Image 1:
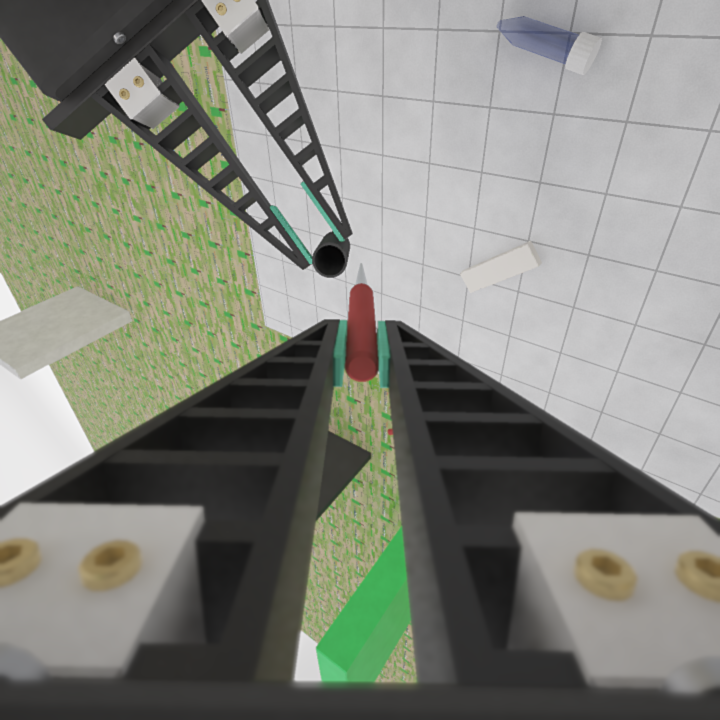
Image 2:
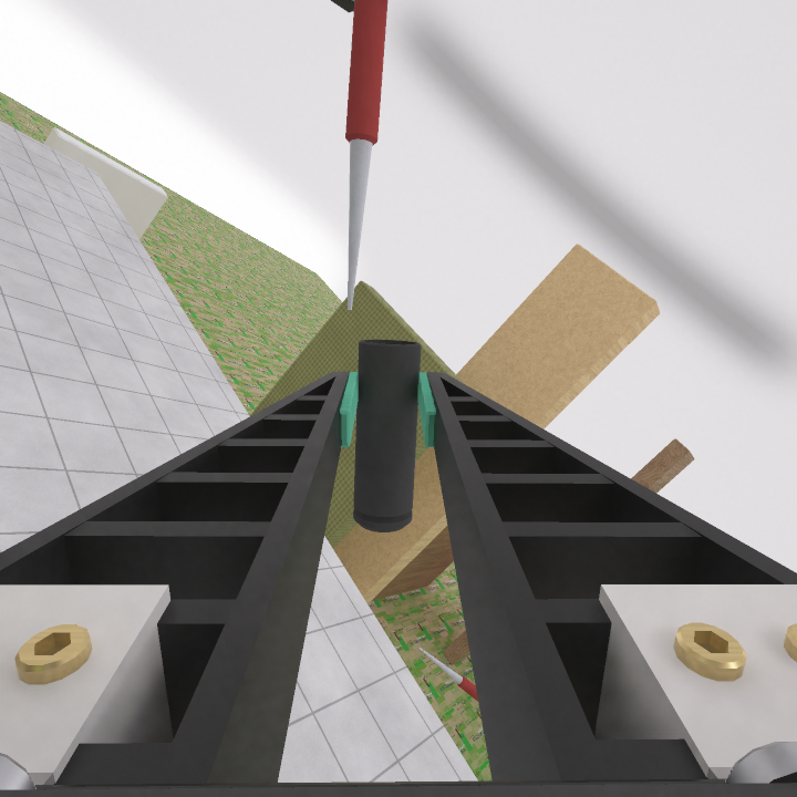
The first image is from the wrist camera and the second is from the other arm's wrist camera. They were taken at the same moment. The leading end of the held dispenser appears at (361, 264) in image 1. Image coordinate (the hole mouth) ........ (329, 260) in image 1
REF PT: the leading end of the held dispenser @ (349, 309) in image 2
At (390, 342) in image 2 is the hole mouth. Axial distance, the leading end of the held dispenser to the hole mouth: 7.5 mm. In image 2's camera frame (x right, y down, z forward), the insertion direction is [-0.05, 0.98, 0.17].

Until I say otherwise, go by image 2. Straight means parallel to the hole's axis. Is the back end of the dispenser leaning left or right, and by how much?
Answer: Right, 2°
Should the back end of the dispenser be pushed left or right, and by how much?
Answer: Left, 2°
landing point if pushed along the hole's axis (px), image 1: (361, 261)
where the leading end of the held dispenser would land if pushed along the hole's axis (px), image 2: (348, 337)
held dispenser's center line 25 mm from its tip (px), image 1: (361, 280)
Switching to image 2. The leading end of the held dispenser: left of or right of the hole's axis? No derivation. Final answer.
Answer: left
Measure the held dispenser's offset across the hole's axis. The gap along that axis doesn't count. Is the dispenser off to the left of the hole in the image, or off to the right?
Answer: It's off to the left.
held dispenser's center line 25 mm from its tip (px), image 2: (356, 213)
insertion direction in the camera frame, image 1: [0.01, -0.34, 0.94]
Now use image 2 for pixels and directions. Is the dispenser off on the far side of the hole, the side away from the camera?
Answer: Yes
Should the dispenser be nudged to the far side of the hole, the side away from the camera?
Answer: No
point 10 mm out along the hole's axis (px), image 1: (328, 264)
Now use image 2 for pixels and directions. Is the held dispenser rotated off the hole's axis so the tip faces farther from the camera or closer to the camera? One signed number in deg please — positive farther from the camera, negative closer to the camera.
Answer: -4
